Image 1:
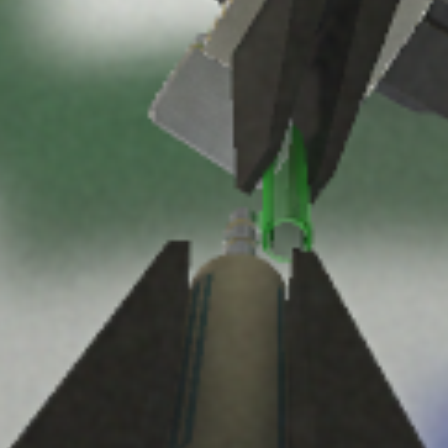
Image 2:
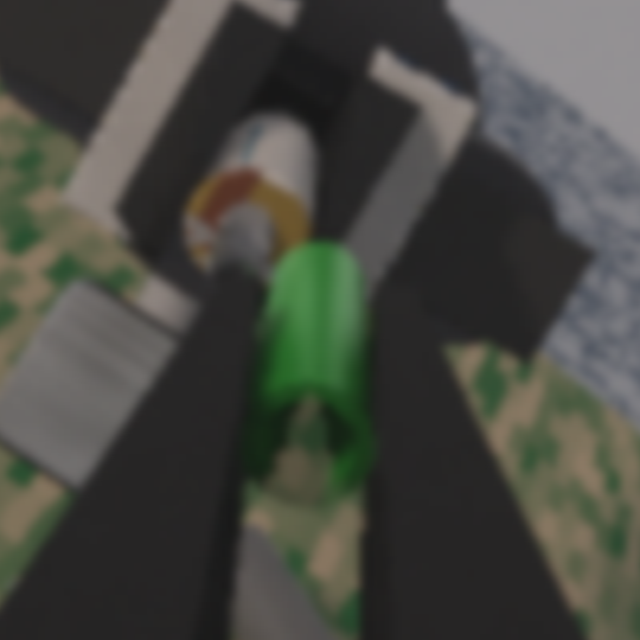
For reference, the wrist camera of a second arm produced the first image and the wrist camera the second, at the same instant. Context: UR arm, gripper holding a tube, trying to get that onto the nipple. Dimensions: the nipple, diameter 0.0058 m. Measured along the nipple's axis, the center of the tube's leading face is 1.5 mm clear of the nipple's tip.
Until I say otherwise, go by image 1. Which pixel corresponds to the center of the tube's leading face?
[287, 240]

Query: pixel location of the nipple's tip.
[243, 220]

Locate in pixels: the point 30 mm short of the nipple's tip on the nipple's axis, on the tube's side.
[247, 160]

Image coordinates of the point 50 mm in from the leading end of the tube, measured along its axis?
[283, 145]

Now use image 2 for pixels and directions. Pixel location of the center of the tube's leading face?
[318, 287]

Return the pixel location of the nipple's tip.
[231, 277]

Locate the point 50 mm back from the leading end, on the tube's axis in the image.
[307, 436]

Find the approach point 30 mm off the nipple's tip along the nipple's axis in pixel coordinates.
[207, 350]

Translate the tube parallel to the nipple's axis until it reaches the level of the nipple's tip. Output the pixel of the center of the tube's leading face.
[318, 283]

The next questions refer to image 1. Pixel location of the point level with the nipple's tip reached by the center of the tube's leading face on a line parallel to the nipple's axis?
[287, 243]

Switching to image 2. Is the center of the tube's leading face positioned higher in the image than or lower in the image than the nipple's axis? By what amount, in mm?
Lower, 0.6 mm

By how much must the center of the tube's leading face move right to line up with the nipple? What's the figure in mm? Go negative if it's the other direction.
-8.0

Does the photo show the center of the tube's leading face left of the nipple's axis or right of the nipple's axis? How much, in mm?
Right, 8.0 mm

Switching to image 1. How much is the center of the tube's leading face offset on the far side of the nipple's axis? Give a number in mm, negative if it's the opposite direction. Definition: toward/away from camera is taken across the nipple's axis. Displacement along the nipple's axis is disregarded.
3.9

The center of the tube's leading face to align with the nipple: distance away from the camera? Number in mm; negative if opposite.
-3.9
